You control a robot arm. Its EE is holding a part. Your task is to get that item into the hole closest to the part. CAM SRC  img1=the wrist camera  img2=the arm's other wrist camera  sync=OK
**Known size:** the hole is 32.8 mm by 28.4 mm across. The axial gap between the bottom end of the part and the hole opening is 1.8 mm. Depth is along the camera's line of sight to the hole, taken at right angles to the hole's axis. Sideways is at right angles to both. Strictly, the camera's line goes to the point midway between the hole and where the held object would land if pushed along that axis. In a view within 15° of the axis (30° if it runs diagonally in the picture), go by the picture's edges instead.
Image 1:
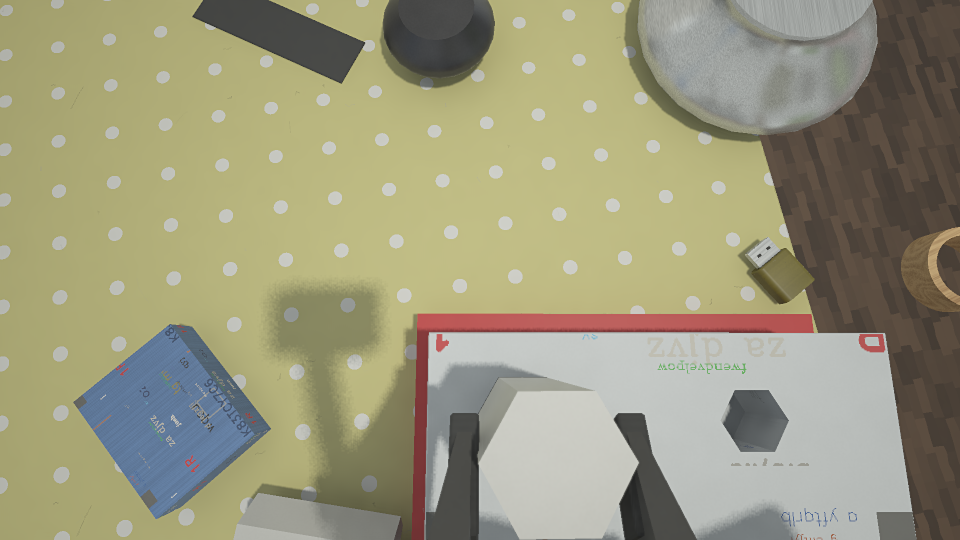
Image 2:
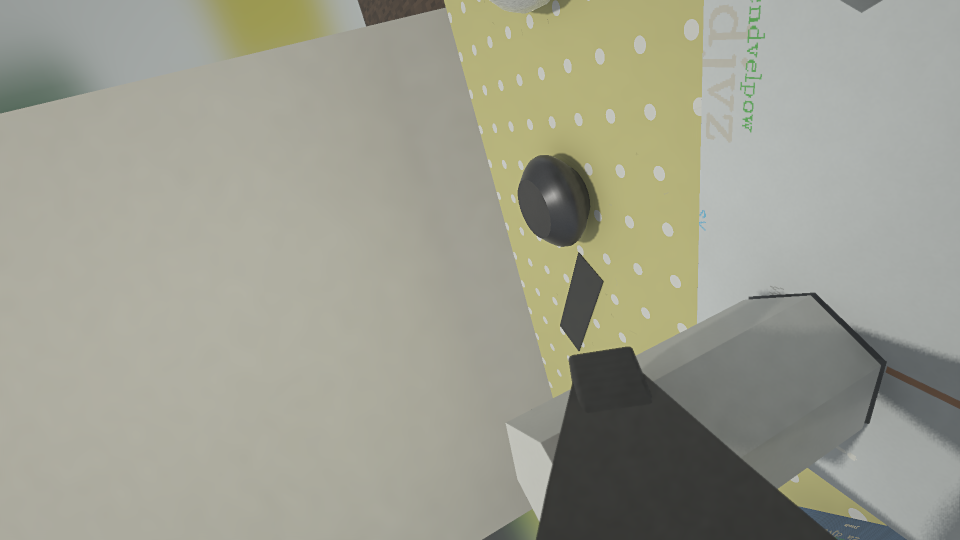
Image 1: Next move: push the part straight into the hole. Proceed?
Yes. It's lined up and straight, so guide it straight in.
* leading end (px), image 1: (523, 421)
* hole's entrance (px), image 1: (523, 420)
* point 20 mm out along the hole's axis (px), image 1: (528, 428)
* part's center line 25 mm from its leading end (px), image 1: (533, 433)
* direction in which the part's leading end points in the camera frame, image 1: [-0.03, 0.18, 0.98]
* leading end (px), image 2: (798, 359)
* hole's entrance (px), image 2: (804, 355)
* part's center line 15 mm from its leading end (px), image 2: (748, 389)
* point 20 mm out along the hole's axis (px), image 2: (736, 397)
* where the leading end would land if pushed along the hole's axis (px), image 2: (804, 355)
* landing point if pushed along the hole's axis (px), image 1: (523, 420)
